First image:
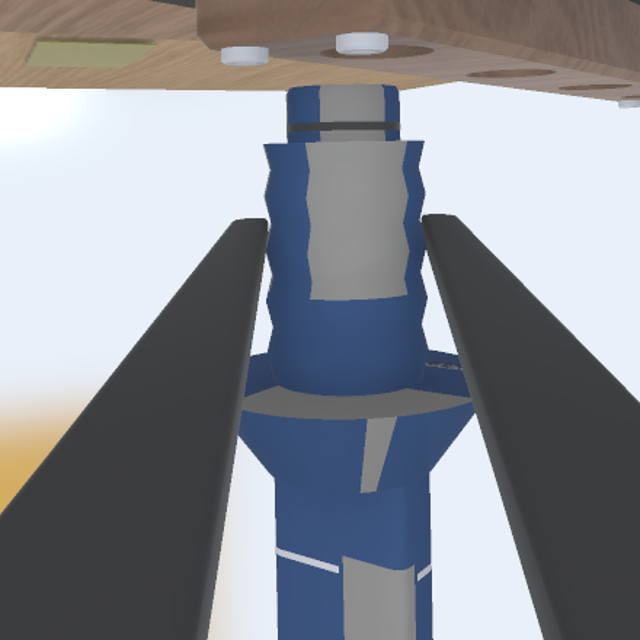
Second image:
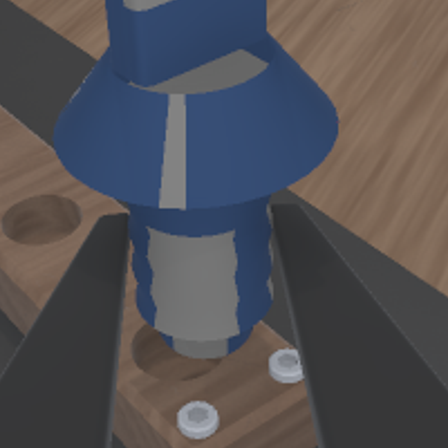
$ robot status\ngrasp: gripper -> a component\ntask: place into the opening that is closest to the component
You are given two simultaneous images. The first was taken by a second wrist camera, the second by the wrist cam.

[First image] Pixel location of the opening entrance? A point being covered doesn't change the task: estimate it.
x=376, y=52

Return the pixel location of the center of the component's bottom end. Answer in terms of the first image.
x=342, y=88

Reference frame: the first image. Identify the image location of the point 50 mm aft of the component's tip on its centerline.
x=349, y=429

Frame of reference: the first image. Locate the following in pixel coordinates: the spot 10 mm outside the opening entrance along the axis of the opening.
x=377, y=120

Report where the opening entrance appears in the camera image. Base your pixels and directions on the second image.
x=178, y=345

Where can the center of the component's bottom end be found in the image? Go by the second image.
x=205, y=326

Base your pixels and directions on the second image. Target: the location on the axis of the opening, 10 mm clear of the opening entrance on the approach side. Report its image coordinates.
x=175, y=304

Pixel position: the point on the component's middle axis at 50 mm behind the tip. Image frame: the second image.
x=191, y=78

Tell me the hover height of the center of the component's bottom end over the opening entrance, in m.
0.0052 m

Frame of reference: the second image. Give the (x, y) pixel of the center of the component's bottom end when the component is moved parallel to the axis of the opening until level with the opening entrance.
x=207, y=348

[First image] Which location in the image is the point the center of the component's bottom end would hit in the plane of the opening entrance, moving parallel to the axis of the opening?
x=341, y=52

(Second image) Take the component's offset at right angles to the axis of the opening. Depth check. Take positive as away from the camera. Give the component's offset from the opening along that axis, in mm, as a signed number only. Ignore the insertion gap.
-1.1

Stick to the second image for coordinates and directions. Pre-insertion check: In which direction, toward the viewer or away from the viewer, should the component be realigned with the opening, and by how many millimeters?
Away from the viewer, 1.1 mm

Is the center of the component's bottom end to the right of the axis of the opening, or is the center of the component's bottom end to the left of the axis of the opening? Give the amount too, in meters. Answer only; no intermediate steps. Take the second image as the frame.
right, 0.0051 m

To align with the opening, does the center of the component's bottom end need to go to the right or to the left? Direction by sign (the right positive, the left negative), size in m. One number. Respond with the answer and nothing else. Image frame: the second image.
-0.0051
